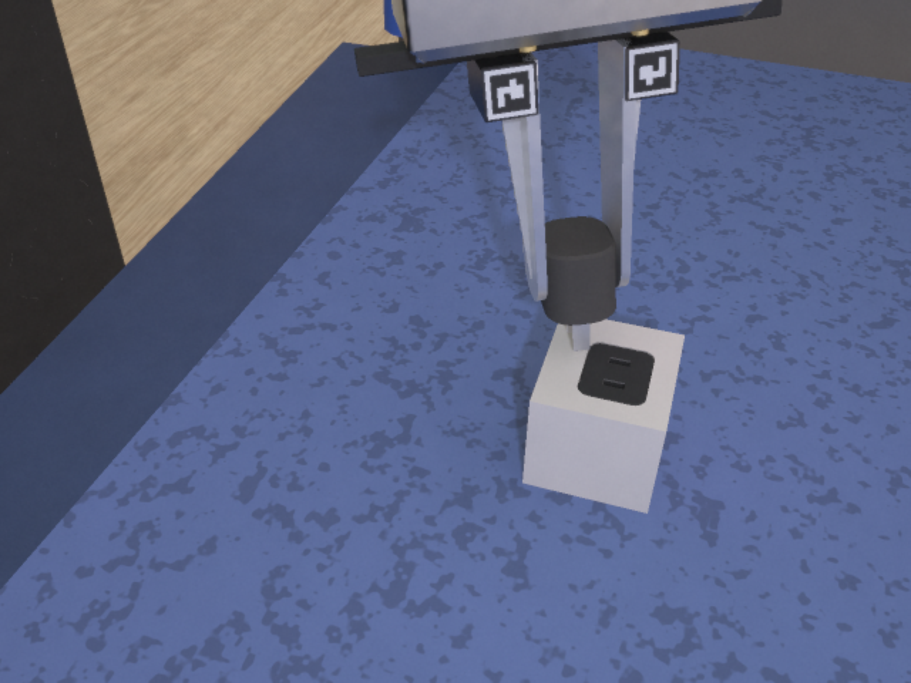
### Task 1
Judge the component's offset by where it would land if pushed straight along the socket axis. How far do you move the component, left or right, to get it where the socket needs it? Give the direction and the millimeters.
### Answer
15.8 mm right

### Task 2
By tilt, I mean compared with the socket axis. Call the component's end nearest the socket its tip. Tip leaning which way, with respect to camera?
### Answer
Toward the camera.

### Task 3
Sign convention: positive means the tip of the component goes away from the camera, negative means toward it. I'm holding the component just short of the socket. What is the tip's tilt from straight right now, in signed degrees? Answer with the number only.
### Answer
-6

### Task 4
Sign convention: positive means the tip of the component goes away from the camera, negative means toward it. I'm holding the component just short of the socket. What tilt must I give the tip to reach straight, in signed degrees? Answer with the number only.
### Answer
6

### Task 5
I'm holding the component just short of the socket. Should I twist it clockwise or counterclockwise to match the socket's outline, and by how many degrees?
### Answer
Clockwise, 23 degrees.

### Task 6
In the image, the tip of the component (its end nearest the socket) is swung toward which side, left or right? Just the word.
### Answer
right

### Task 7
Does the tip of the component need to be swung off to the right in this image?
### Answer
No.

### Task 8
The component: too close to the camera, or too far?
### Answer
Too far

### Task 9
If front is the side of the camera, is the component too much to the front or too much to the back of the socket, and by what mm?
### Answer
Too much to the back, 13.4 mm.

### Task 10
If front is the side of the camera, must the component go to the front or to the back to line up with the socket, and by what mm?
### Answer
To the front, 13.4 mm.
